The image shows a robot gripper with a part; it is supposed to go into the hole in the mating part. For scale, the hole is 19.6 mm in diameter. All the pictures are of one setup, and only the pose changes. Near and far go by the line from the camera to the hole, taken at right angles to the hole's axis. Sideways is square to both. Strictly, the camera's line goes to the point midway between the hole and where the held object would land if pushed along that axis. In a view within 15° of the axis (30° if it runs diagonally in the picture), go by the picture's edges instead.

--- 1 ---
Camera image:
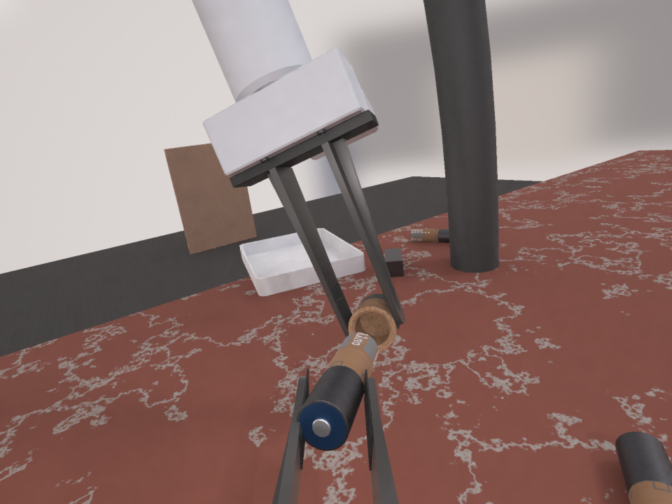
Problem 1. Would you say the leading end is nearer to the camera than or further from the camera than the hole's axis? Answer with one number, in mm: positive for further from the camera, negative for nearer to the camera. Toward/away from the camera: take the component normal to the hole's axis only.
3
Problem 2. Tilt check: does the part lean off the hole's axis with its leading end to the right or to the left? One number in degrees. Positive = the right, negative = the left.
0.0
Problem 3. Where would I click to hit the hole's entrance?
(371, 330)
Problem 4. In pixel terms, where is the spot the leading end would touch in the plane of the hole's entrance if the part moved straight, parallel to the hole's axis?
(368, 333)
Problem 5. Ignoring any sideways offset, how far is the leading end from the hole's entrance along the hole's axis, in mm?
23 mm

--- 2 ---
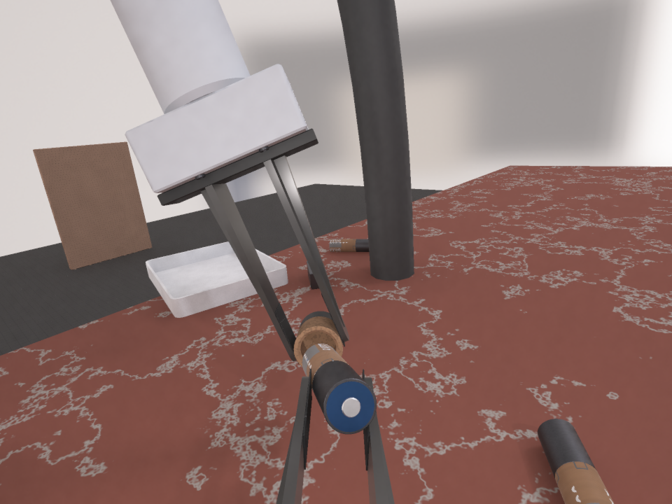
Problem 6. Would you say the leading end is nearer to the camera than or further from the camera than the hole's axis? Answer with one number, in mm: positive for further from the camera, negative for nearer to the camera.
-1
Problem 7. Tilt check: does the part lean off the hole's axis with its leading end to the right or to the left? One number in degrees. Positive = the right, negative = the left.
-10.2
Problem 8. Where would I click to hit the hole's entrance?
(318, 350)
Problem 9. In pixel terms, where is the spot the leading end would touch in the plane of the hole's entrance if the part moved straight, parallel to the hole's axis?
(321, 348)
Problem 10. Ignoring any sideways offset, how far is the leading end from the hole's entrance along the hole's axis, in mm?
17 mm

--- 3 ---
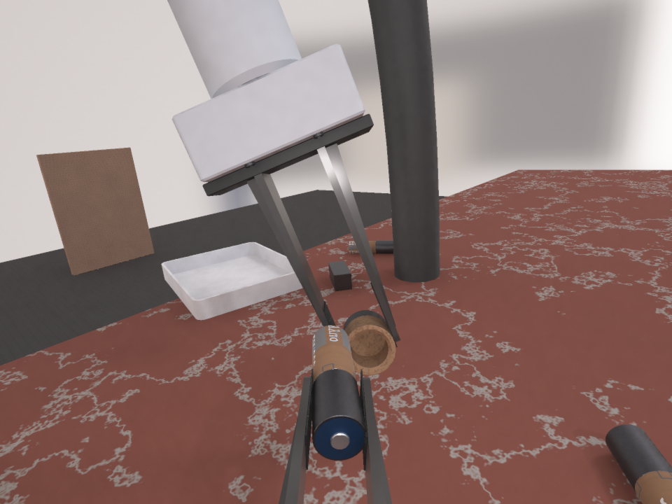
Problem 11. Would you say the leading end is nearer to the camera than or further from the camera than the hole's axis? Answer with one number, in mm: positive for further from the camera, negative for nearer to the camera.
-8
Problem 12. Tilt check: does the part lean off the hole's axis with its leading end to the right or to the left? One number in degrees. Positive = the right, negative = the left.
-3.2
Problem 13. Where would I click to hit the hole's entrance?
(369, 350)
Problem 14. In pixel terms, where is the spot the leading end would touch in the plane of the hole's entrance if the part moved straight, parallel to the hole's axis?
(330, 338)
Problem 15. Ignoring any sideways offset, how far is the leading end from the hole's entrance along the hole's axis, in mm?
5 mm

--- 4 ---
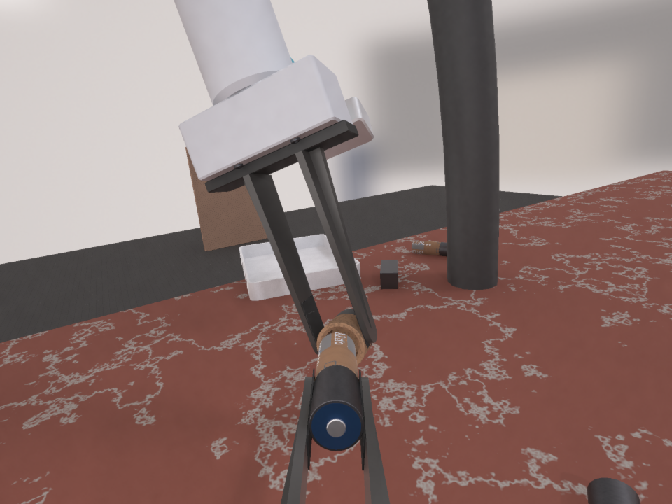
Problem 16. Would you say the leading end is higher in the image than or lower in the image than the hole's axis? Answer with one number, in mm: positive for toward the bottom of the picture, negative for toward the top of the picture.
-3
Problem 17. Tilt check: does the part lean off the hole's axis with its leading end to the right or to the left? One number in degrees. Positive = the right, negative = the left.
-17.1
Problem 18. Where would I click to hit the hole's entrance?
(340, 347)
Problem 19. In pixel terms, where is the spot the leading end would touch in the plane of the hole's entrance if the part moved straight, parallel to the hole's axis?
(343, 341)
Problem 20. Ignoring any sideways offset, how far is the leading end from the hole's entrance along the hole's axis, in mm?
12 mm

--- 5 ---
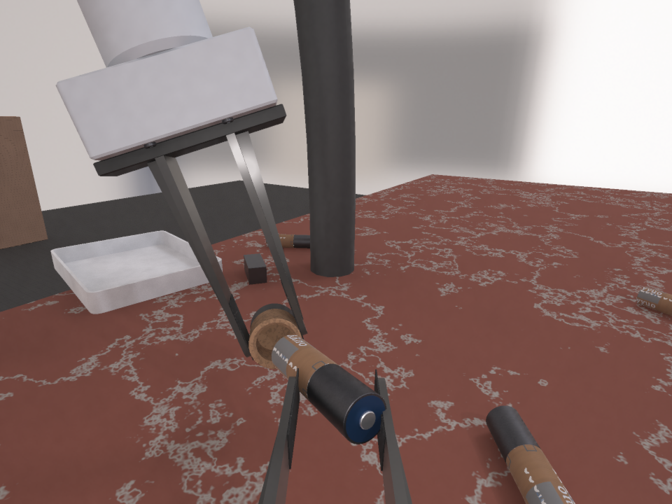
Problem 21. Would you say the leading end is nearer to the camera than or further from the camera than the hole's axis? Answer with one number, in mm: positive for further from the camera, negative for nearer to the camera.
2
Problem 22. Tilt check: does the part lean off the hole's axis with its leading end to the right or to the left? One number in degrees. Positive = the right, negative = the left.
-19.9
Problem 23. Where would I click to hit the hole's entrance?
(275, 344)
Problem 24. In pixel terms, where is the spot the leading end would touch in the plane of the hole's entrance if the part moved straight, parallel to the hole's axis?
(287, 346)
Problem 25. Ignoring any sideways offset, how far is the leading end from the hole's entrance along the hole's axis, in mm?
8 mm

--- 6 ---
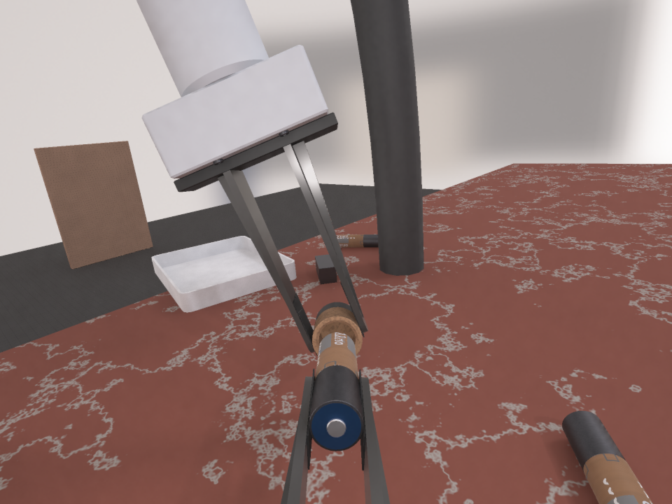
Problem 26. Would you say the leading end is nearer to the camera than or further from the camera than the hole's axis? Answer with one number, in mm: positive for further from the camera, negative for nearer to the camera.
0
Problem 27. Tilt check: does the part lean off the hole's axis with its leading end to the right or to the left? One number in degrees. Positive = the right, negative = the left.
0.0
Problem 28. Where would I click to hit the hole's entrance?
(337, 340)
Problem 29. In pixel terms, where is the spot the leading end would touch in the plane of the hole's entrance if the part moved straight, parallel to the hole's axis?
(337, 340)
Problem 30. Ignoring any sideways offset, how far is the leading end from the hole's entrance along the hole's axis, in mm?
12 mm

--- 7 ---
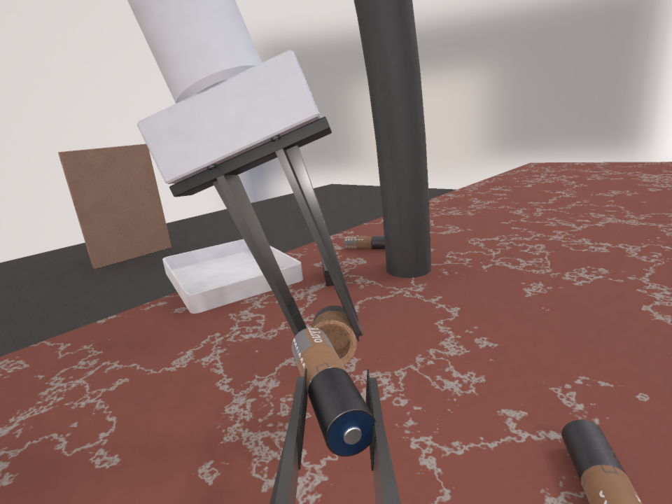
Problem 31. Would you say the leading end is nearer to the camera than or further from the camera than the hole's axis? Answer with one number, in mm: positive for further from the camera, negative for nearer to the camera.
-3
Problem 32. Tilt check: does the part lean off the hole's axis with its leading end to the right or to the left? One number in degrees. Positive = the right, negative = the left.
-20.2
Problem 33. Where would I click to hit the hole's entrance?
(331, 344)
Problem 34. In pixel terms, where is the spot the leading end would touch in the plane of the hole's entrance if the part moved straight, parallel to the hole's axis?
(312, 334)
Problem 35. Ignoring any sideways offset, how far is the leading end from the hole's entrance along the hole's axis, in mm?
14 mm

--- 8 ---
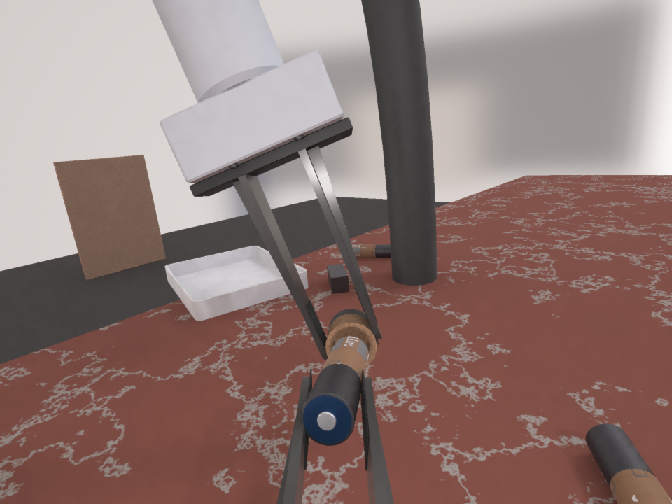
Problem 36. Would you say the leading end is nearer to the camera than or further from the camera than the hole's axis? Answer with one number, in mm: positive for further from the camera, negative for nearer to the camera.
0
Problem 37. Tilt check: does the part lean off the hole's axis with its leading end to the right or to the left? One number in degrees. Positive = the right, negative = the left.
7.0
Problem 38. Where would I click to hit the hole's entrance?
(351, 347)
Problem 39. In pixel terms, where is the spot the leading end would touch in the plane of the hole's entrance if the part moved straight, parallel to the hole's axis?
(350, 347)
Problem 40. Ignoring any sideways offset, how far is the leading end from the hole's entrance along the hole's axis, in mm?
9 mm
